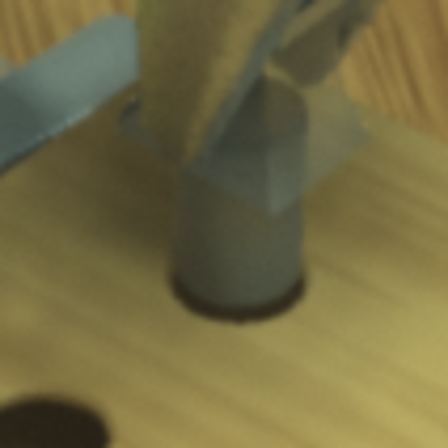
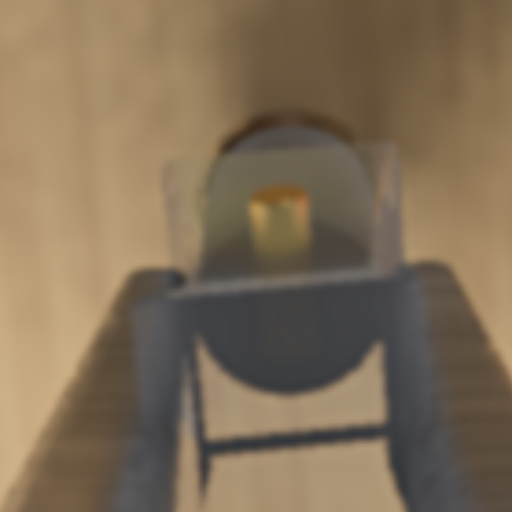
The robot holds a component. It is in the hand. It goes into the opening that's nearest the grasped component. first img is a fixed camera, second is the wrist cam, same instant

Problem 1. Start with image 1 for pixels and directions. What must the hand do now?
It's lined up and straight, so guide it straight in.
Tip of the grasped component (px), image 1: (238, 267)
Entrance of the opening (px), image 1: (237, 276)
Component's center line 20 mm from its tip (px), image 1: (241, 132)
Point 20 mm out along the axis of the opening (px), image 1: (241, 142)
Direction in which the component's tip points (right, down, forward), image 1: [-0.03, 0.80, 0.60]
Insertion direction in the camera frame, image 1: [-0.03, 0.80, 0.60]
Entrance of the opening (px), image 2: (289, 197)
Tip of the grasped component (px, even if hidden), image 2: (290, 202)
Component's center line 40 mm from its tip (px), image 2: (291, 412)
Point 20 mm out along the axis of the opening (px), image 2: (291, 285)
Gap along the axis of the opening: 1.4 mm
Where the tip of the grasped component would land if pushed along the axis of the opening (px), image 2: (290, 196)
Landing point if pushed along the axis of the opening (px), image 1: (237, 276)
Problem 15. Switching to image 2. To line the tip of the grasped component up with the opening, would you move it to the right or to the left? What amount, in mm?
0.0 mm
